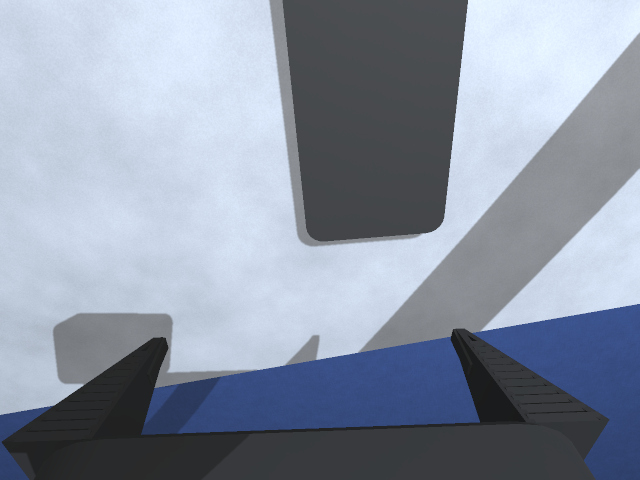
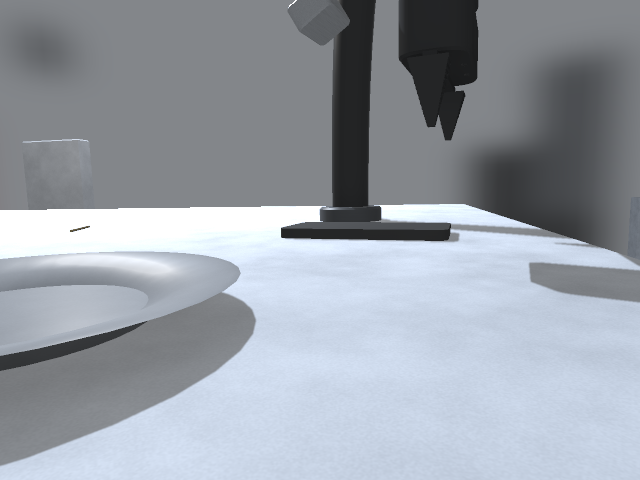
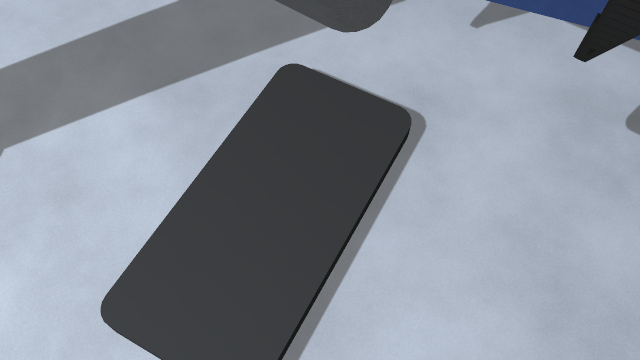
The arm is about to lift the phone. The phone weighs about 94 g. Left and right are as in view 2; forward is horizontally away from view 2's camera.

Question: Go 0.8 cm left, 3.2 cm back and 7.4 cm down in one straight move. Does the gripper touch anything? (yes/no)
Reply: no
